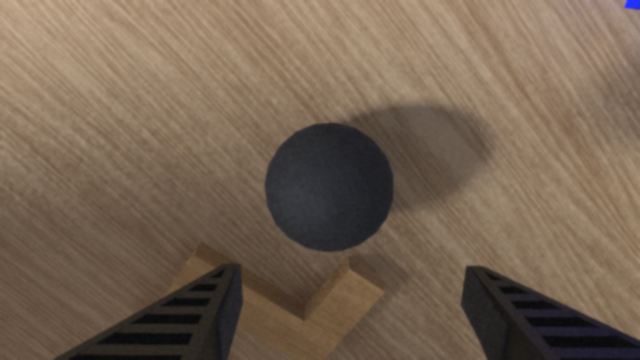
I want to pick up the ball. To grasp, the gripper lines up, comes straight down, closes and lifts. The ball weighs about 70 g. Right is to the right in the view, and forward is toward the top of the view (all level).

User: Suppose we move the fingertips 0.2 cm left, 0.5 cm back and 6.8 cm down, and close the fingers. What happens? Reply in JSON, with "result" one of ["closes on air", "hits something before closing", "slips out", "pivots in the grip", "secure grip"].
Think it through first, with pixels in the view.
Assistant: Open fingertips: (265, 203) and (406, 204)
Their height above the table: 5.2 cm
Way in: clear.
The fingers overlap it by 0.9 cm from their tips.
They meet a corner or a slope.
That's too steep for friction to hold.
Answer: {"result": "slips out"}

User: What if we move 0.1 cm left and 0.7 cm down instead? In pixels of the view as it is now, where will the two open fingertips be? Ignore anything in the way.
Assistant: (243, 270) and (452, 271)

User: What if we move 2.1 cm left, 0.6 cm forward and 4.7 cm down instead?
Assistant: (205, 199) and (366, 200)

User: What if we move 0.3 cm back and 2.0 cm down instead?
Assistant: (253, 257) and (441, 258)

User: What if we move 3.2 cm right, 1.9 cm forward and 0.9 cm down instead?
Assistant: (357, 207) and (573, 209)

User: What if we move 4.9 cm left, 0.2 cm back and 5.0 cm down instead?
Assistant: (136, 216) and (292, 217)

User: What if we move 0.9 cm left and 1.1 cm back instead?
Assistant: (211, 318) and (425, 320)

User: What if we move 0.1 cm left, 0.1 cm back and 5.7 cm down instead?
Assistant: (263, 205) and (414, 207)

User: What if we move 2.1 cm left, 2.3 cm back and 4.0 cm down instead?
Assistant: (209, 277) and (367, 278)
